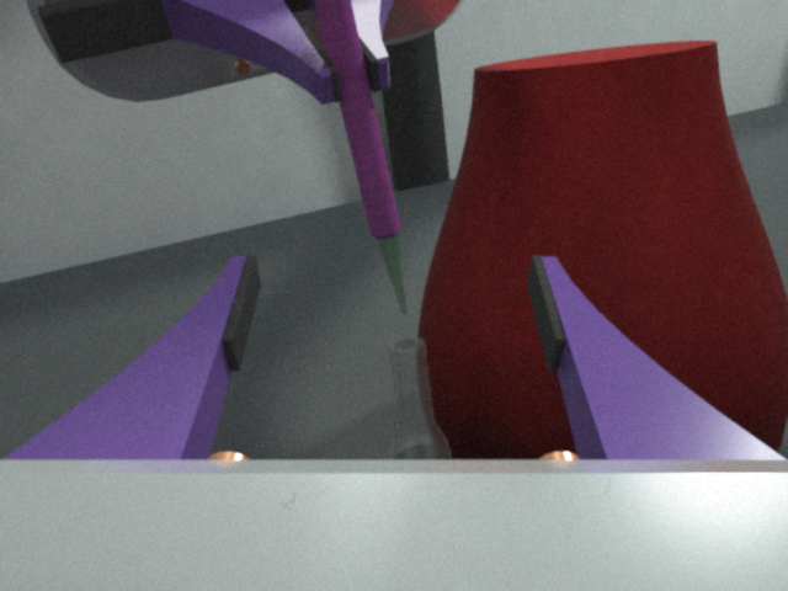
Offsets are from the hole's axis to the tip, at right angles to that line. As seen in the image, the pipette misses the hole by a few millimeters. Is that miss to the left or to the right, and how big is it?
To the right, 1 mm

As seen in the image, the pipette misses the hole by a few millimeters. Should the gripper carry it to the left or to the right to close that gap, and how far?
To the left, 1 mm

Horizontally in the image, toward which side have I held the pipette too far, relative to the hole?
The right.

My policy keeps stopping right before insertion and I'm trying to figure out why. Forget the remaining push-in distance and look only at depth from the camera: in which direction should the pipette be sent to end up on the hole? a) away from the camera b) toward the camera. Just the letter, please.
a

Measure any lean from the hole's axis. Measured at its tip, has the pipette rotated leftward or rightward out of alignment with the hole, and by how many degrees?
Rightward, 5.2°

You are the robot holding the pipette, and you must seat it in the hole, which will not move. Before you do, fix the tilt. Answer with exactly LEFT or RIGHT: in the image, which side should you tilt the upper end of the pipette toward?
RIGHT
